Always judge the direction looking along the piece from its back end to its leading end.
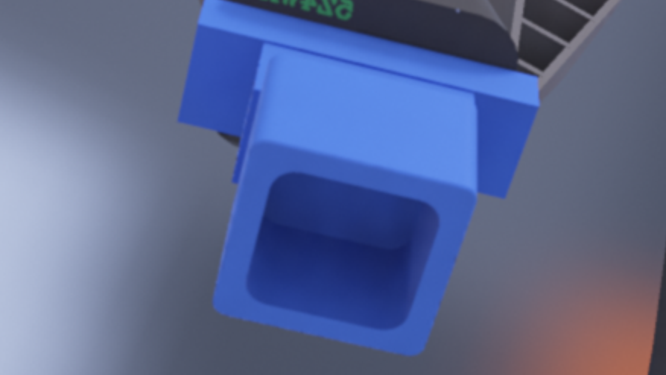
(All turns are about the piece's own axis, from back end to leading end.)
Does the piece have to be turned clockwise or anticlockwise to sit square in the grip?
anticlockwise
